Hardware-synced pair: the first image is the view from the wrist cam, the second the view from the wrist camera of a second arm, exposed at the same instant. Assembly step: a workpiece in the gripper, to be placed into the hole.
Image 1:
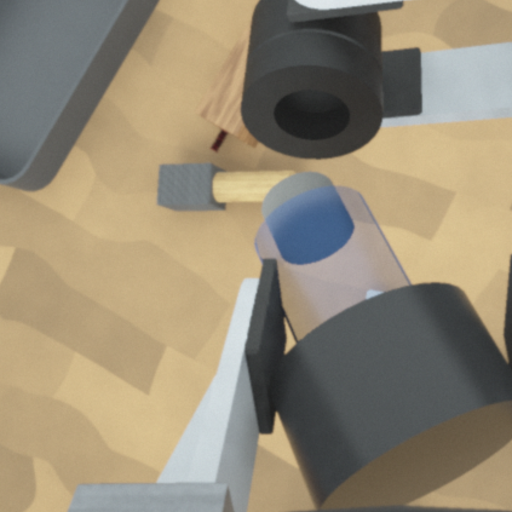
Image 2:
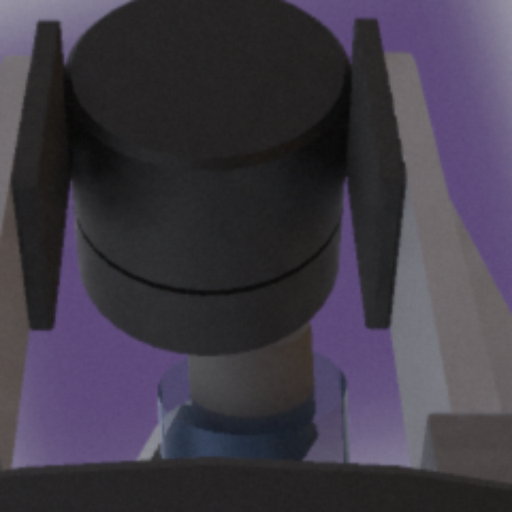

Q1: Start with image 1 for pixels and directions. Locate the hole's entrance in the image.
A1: [311, 116]
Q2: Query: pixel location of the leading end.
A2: [296, 196]
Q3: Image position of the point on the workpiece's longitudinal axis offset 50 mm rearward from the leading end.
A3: [422, 452]
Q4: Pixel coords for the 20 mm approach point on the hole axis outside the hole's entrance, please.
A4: [307, 205]
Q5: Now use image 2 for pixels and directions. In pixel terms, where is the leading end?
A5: [248, 324]
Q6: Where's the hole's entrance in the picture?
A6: [208, 250]
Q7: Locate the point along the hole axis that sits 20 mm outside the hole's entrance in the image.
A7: [209, 379]
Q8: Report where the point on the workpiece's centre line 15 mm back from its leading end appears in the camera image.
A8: [255, 451]
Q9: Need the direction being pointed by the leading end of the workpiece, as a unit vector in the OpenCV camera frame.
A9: [-0.06, -0.99, -0.15]
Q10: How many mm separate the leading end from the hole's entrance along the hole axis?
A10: 14.9 mm
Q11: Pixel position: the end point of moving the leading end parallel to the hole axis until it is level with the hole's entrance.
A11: [250, 226]
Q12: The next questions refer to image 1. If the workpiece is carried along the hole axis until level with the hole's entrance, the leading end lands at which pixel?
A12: [300, 132]
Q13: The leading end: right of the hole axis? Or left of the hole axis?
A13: Left
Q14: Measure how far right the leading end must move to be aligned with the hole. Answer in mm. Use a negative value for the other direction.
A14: +1.9
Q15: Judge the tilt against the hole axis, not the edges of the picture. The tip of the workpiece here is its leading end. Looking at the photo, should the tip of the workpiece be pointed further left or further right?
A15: It should be pointed further right.
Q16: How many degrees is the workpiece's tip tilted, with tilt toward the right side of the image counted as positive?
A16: -24°
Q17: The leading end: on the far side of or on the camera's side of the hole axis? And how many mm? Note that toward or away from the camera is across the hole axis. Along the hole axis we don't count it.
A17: Far side, 5.1 mm
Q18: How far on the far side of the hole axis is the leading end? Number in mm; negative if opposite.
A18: +5.1
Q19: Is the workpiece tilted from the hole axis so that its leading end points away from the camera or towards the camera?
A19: Away
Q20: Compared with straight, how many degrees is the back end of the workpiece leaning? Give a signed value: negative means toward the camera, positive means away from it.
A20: -4°
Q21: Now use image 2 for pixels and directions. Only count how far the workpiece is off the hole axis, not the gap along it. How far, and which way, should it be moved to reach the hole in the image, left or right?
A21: 4.2 mm left
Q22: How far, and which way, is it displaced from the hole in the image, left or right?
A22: 4.2 mm right
